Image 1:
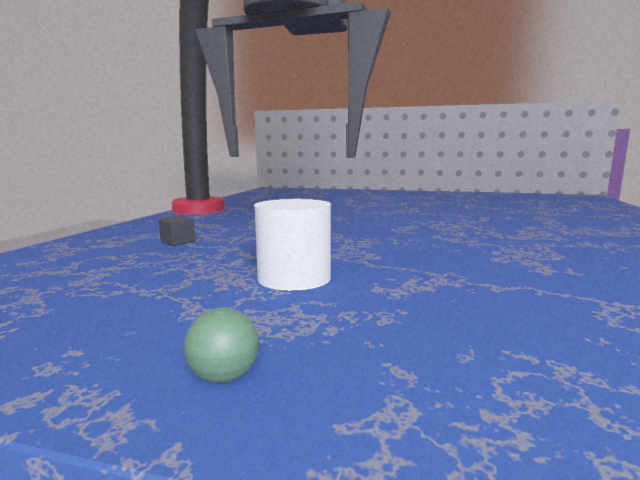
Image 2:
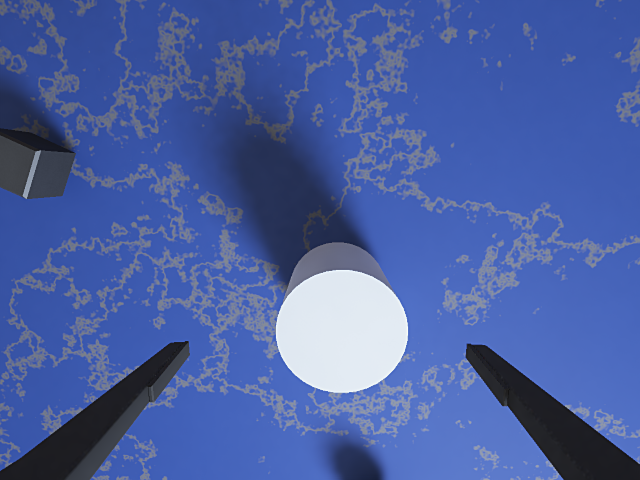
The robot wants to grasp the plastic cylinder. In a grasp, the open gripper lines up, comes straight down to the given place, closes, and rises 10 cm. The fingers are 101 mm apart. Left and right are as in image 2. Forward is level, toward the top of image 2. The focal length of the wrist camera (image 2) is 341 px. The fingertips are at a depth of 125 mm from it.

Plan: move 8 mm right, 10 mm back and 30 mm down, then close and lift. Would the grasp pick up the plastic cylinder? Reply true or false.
false
